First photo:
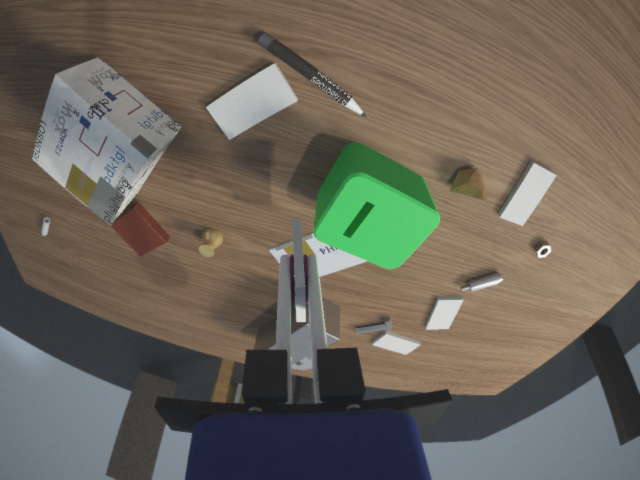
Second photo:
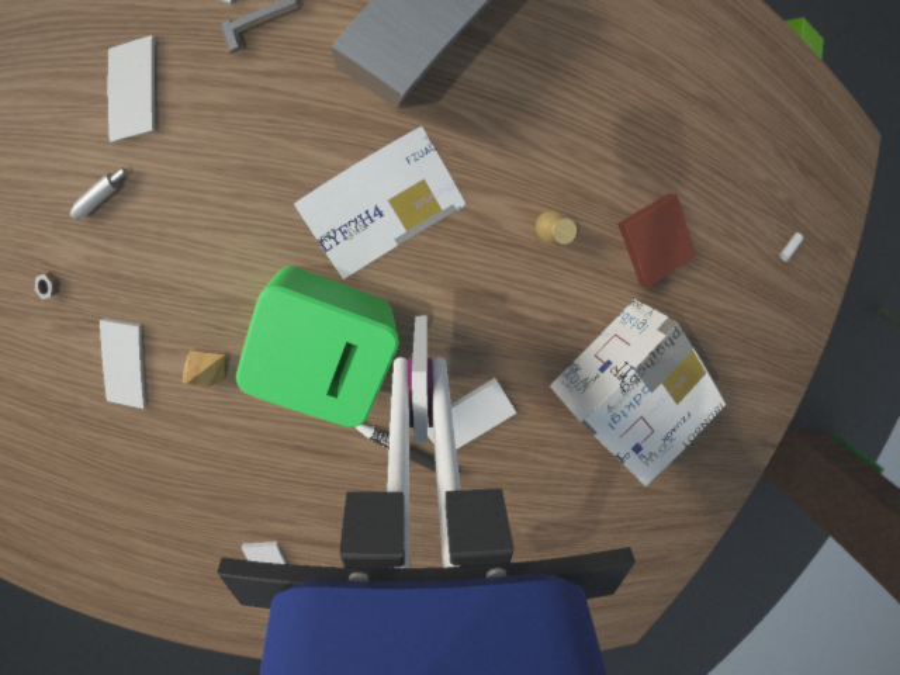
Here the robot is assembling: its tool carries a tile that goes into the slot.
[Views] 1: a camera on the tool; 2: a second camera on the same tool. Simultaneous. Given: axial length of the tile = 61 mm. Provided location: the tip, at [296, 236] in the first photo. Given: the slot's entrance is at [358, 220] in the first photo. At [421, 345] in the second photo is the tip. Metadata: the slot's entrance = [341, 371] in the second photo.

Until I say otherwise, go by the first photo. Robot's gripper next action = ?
Tilt the tile's tail end 8° to the left, pivoting on its tip. Twist it 24° clockwise, as seen from its tail end. Shift the tile 41.5 mm to the right and 13.5 mm toward the viewer. Then push it straight in.
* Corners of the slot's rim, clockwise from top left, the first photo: [366, 201], [375, 205], [350, 238], [342, 234]
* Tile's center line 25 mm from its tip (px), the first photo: [298, 261]
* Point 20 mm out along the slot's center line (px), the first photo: [359, 239]
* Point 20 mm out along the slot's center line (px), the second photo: [340, 388]
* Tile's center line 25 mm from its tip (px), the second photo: [420, 367]
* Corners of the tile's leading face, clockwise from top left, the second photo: [415, 315], [426, 315], [427, 373], [416, 373]
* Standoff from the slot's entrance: 4.9 mm
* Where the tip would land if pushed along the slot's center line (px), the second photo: [420, 341]
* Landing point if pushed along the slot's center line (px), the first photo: [297, 232]
